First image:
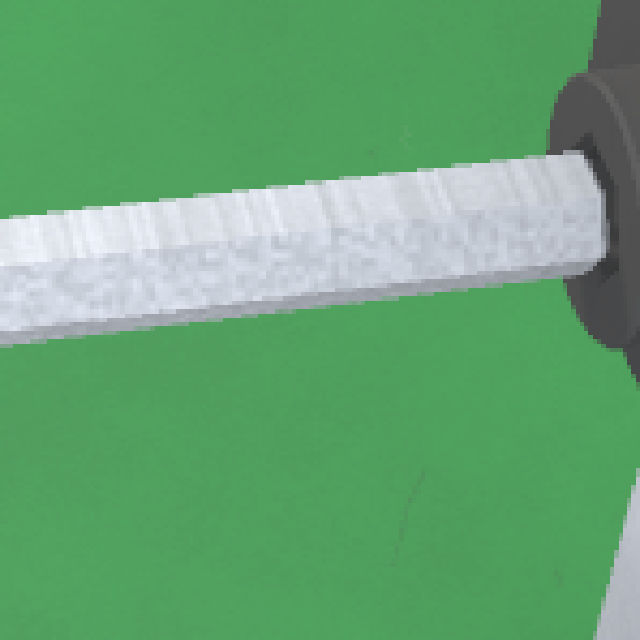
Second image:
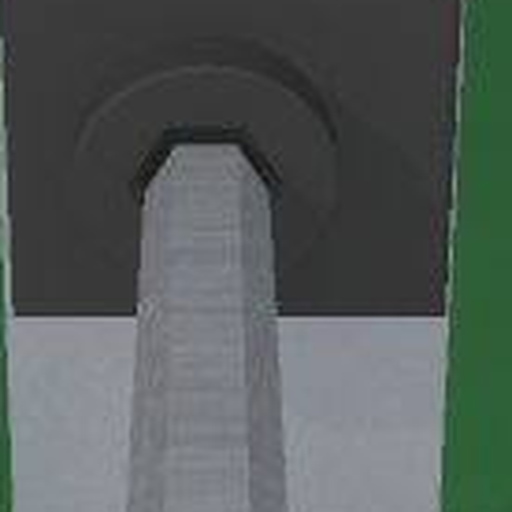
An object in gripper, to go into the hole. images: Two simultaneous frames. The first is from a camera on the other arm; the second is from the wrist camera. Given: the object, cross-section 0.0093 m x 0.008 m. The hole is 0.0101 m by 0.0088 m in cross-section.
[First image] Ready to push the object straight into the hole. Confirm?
Yes. It's lined up and straight, so guide it straight in.
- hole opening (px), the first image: (591, 211)
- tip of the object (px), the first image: (589, 212)
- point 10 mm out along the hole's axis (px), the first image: (458, 227)
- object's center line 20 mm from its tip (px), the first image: (321, 244)
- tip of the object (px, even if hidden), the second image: (206, 188)
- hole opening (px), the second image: (205, 187)
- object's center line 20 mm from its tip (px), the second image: (206, 363)
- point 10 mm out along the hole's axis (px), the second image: (205, 267)
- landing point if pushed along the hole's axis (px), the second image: (206, 187)
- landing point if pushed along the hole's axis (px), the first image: (591, 212)

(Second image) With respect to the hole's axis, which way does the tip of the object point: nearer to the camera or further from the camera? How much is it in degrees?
0 deg
